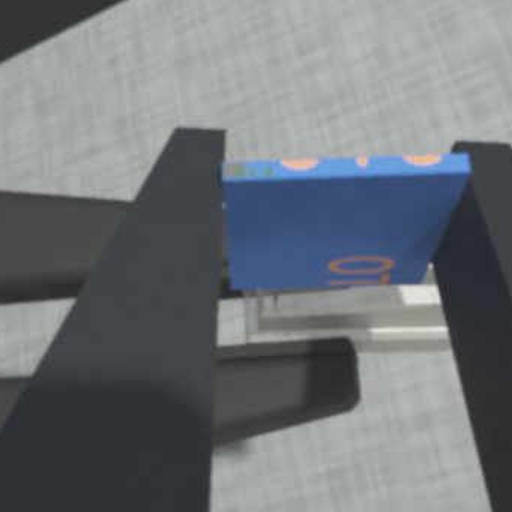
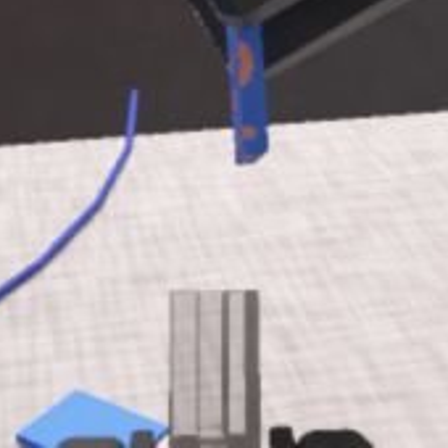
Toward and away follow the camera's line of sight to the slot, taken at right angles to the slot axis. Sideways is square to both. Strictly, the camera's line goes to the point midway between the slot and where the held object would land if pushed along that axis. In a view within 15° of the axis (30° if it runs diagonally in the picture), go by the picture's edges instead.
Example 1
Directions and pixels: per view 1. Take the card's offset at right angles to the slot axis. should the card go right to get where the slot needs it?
yes
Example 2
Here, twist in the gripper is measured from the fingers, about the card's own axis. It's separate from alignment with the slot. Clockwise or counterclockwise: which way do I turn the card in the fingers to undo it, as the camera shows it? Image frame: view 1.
clockwise
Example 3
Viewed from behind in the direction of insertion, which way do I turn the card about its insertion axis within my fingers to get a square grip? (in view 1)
Clockwise
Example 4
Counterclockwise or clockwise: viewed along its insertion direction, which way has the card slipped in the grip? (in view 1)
It has slipped counterclockwise in the grip.
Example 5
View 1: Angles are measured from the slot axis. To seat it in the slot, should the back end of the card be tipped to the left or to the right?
right
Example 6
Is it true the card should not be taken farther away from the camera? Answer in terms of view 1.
No
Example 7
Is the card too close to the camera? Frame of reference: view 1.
Yes.
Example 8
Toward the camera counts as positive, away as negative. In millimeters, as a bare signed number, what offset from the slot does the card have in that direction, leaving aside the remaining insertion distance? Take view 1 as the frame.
6.9
